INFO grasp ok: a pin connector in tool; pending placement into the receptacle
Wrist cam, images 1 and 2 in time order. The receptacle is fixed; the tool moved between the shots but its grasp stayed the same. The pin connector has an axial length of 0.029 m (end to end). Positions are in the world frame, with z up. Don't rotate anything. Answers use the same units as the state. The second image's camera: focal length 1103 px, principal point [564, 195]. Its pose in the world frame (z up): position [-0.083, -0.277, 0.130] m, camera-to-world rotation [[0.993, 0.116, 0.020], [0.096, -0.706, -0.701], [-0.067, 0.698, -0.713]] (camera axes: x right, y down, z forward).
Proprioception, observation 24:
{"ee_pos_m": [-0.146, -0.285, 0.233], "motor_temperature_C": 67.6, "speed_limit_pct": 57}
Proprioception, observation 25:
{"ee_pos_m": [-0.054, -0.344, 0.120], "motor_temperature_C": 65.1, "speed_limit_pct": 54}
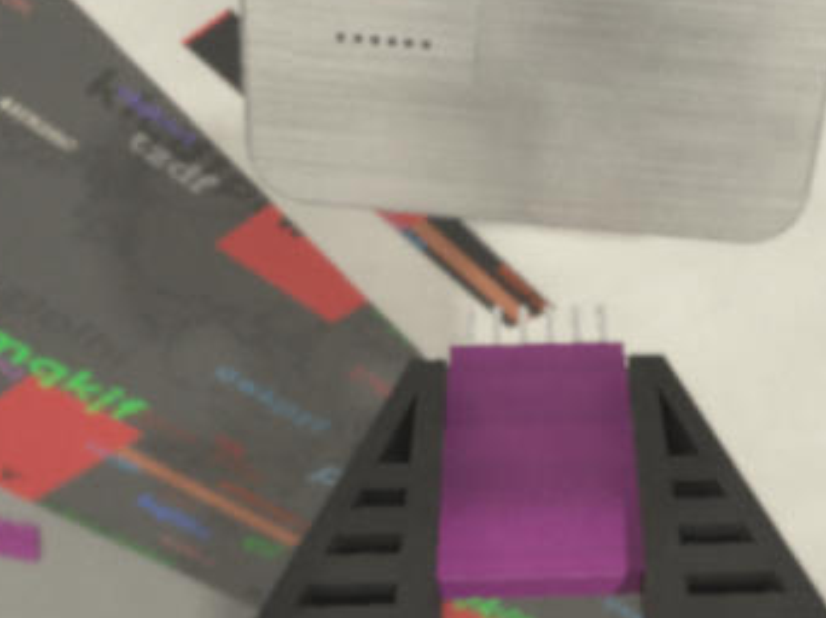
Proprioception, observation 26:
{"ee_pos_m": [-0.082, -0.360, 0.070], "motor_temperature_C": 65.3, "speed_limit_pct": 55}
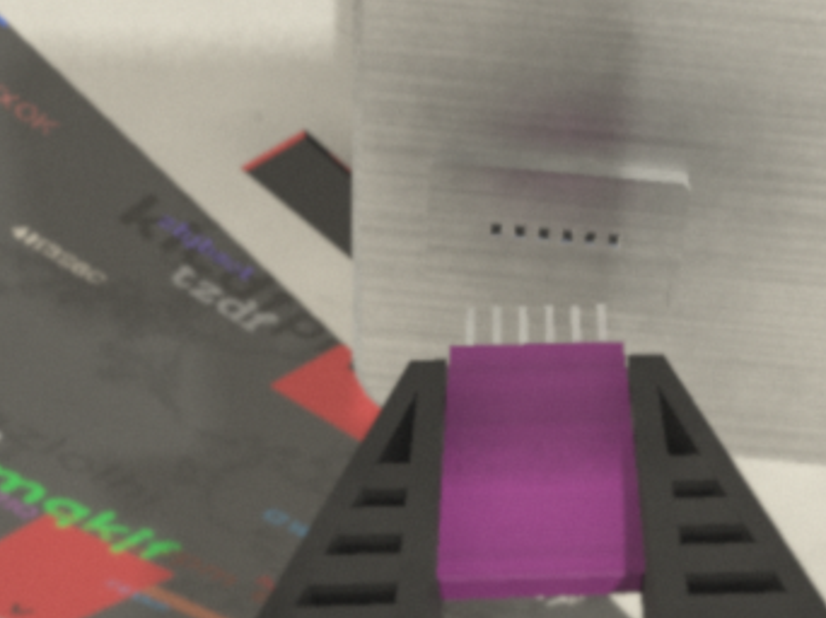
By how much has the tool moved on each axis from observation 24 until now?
[0.064, -0.075, -0.163]
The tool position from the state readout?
[-0.082, -0.360, 0.070]
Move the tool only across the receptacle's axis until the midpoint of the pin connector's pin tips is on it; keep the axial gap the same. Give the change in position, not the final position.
[0.001, 0.002, -0.001]
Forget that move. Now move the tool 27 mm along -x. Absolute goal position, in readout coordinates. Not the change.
[-0.109, -0.360, 0.070]
